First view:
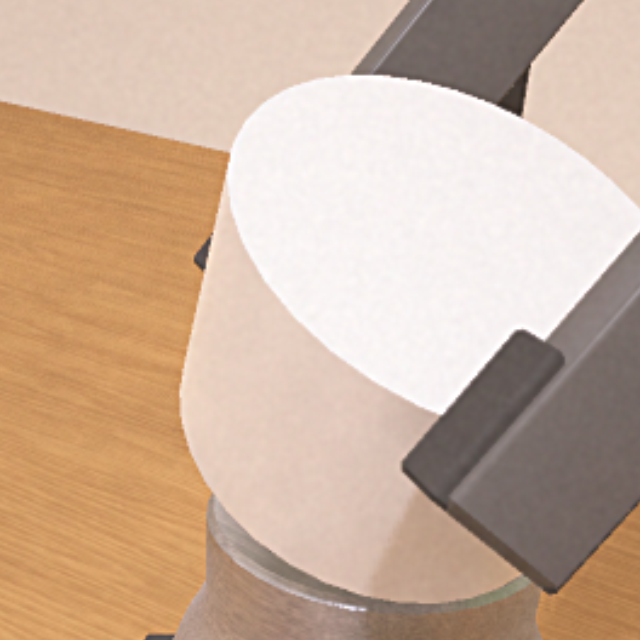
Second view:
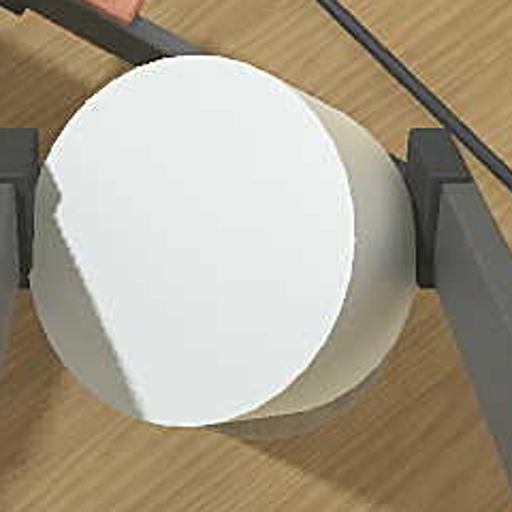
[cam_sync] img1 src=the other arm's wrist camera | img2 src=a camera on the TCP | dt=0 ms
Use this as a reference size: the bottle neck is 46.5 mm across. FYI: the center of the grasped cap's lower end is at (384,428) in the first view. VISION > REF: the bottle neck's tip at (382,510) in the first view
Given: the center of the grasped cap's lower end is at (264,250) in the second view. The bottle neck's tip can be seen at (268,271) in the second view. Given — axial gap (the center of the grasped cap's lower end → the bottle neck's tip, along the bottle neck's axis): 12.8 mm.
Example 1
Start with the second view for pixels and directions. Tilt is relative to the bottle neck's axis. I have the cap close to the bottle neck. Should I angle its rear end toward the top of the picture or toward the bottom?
Top

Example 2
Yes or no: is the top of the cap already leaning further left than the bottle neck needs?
yes

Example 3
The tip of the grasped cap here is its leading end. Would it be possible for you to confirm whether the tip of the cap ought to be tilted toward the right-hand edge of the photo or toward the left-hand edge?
It ought to be tilted toward the left-hand edge.

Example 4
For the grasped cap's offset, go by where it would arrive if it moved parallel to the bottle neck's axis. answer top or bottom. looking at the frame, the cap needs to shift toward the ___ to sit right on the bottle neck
bottom

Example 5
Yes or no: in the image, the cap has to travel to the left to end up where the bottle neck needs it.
No

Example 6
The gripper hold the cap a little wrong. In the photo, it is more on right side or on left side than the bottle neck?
Left side

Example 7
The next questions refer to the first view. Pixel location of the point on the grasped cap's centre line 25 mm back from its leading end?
(461,277)

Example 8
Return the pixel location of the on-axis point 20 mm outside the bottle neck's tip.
(399,368)

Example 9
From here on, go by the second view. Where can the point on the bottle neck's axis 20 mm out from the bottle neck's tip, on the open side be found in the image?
(279,257)

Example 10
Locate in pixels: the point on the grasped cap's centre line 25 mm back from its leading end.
(194,237)

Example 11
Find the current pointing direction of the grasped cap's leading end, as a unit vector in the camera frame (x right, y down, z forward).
[0.47, 0.21, 0.86]

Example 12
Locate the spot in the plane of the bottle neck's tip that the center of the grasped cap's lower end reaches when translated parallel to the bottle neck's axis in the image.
(258,259)

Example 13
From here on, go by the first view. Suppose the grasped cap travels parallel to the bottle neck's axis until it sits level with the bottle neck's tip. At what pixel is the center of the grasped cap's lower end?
(374,518)

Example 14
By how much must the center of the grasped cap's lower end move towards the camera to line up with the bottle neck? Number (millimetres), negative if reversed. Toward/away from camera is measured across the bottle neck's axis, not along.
-2

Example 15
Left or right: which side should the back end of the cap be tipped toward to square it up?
Left
